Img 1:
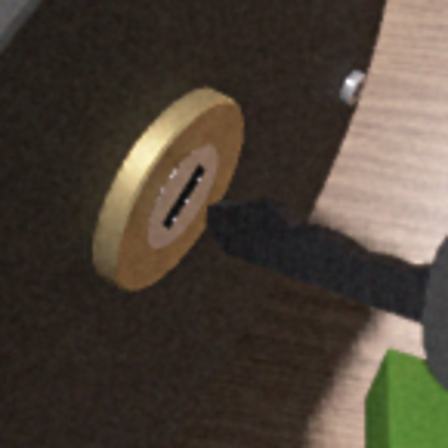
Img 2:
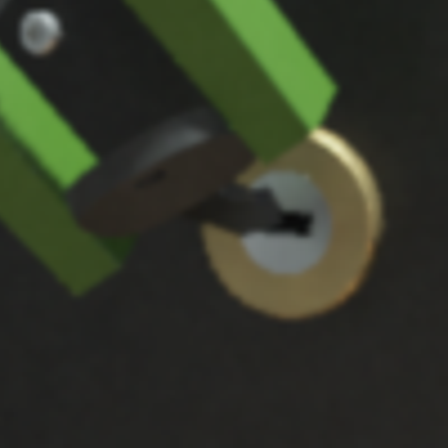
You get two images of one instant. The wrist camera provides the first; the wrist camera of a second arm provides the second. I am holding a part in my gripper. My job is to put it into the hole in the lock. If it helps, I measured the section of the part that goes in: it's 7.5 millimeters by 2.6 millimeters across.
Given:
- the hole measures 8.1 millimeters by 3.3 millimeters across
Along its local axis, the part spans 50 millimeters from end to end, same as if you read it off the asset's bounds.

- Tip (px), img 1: (212, 211)
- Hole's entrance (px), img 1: (183, 196)
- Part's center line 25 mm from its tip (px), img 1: (406, 279)
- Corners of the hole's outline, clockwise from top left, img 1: (198, 163), (205, 170), (169, 229), (160, 223)
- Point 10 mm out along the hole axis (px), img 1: (256, 236)
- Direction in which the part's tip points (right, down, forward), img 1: [-0.88, -0.25, 0.41]
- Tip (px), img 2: (269, 217)
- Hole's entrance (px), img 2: (284, 223)
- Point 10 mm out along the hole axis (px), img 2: (249, 229)
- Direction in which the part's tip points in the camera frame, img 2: [0.31, 0.05, 0.95]
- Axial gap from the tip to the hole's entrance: 4.4 mm
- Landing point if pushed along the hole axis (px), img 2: (284, 214)
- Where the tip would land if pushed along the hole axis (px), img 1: (180, 194)
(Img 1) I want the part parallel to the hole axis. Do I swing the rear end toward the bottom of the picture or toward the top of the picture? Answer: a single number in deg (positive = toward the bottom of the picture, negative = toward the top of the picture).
8
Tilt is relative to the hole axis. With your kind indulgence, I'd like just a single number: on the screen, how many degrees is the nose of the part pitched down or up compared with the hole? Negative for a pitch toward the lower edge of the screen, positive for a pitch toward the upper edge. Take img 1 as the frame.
-8°
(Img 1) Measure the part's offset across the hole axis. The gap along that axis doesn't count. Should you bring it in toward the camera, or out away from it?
Out away from it
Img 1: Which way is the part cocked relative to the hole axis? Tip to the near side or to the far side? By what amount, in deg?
Far side, 12 degrees
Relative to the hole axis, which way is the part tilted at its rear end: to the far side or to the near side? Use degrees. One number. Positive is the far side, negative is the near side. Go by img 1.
-12
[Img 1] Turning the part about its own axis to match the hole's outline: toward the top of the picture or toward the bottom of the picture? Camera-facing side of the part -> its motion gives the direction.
Up
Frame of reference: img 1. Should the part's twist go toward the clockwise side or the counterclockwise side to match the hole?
clockwise
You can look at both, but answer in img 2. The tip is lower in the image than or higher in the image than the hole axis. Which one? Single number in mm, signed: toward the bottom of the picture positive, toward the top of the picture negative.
-1.1
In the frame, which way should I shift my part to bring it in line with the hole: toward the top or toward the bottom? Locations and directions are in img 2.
bottom
